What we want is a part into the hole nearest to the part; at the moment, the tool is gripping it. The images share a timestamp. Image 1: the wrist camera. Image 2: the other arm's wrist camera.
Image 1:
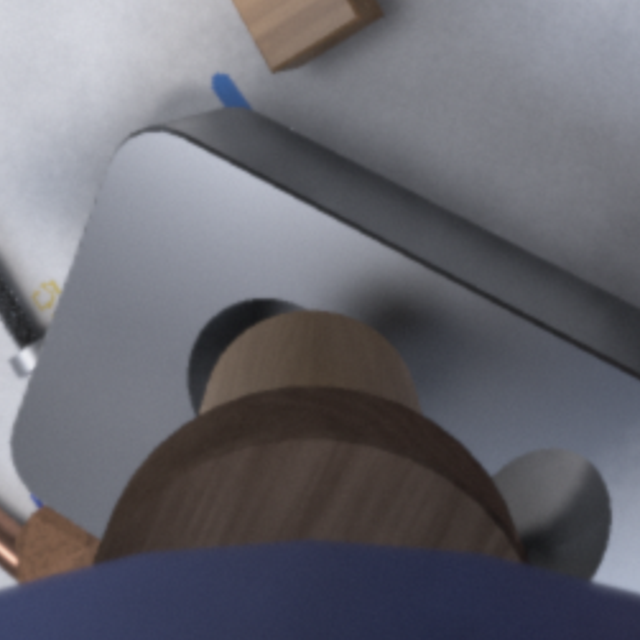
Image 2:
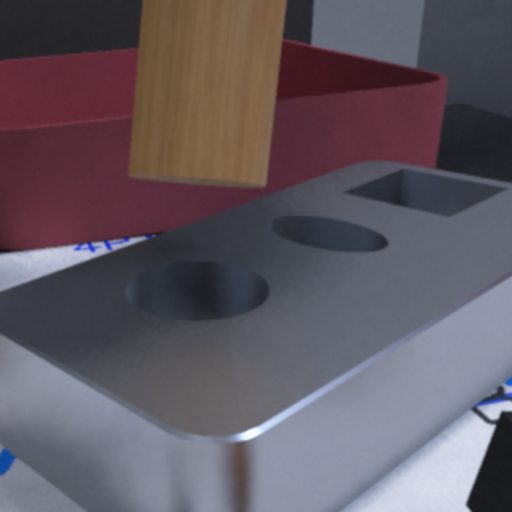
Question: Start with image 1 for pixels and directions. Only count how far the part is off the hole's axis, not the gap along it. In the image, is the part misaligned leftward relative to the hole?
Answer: No
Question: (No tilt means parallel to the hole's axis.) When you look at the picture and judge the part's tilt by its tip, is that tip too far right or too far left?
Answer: The tip is too far left.
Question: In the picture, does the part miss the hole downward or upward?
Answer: It misses upward in the picture.
